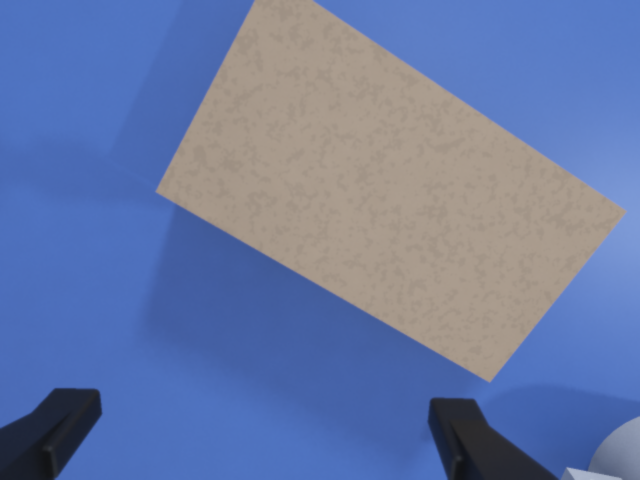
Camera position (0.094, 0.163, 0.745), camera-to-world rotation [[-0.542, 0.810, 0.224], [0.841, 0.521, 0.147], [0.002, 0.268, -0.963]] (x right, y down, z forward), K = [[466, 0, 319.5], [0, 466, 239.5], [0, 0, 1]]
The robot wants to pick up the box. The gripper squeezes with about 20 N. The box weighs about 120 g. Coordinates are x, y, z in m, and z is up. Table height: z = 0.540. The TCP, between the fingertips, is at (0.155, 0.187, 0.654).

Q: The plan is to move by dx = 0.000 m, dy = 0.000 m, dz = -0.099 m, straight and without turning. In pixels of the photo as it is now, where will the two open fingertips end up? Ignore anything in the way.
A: (205, 262) and (376, 267)

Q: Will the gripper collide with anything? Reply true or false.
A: true
